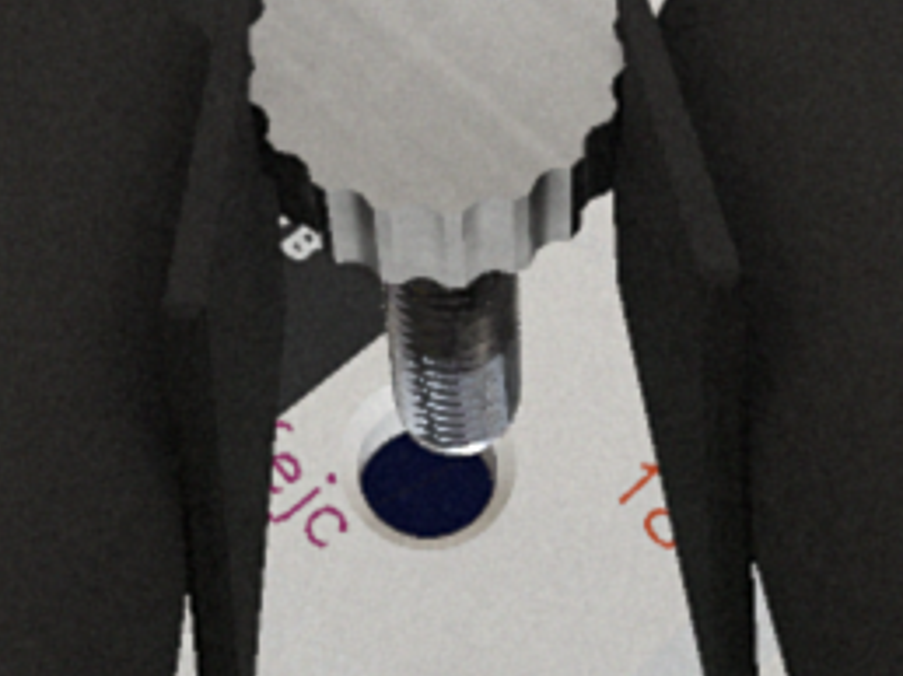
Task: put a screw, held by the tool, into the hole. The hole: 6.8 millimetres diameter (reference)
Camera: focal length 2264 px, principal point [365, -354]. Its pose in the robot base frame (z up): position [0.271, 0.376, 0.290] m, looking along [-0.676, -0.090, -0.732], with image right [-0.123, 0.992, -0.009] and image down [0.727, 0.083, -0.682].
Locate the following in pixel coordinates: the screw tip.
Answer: [457, 395]

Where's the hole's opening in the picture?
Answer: [427, 461]

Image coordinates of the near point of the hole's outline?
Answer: [424, 531]

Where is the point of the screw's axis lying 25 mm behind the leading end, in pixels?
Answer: [436, 76]

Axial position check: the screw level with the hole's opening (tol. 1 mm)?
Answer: no

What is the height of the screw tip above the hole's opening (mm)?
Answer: 7.1 mm

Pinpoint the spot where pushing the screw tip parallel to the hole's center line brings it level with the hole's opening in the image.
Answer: [454, 460]

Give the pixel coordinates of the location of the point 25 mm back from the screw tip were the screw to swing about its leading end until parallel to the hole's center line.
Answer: [471, 104]

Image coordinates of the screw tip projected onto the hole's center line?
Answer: [429, 396]

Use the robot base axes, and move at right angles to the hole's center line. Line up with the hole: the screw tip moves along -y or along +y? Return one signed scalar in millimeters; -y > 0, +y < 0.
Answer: 1.3

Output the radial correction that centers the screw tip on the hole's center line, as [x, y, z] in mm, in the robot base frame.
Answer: [0.2, -1.3, 0.0]

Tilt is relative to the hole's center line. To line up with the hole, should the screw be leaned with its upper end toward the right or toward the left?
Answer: Its upper end should be leaned toward the right.

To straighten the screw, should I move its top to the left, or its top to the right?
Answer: Top to the right

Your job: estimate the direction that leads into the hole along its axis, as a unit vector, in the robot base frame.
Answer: [0.00, 0.00, -1.00]

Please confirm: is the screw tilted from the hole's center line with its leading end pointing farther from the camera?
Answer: no

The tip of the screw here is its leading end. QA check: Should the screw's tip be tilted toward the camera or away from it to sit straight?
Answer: The tip should be tilted 3° away from the camera.

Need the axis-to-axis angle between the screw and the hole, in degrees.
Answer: 4°
